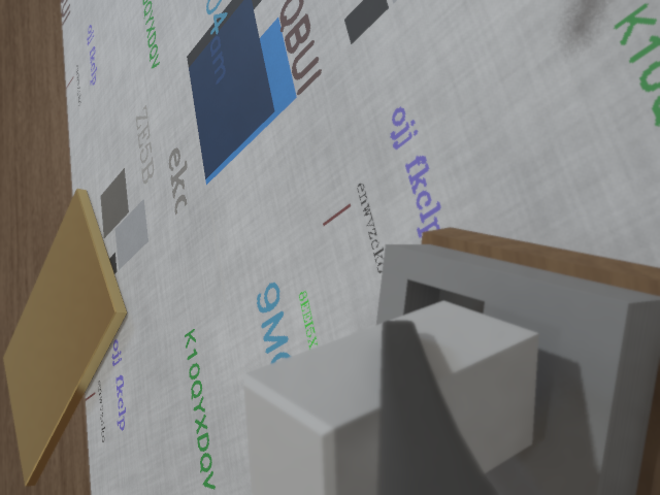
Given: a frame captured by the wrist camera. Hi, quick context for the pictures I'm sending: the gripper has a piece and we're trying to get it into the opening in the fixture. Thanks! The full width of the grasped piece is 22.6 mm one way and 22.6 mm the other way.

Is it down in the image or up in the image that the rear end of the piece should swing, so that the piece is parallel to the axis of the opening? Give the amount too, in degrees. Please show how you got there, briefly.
Tip at (490, 367)
30 mm back along its center line: (378, 421)
If it were straight, that would be at (378, 388)
The difference has a component of 33.5 px down in the image
At about 6.03 px/mm, that's 33.5 / 6.03 = 5.6 mm
Its rear end leans asin(5.6 / 30) = 11° that way, so its tip points up in the image
=> 11° up
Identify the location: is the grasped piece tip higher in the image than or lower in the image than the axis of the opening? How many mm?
7.5 mm lower
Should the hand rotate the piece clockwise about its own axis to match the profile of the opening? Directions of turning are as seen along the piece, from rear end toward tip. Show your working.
Across its tip, its midline runs from (488, 413) to (491, 320)
Matched to the opening, that would run from (489, 414) to (490, 319)
So it's rolled about 2° clockwise
=> no
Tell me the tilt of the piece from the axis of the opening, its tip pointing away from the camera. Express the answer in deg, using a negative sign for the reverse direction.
-4
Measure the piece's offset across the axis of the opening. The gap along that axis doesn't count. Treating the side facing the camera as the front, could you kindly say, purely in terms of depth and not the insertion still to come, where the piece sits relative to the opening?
In front of it
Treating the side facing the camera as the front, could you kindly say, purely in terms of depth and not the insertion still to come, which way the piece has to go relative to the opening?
Toward the back
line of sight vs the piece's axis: 44°
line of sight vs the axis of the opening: 43°
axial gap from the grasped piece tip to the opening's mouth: 7.0 mm
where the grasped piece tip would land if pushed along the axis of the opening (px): (511, 363)
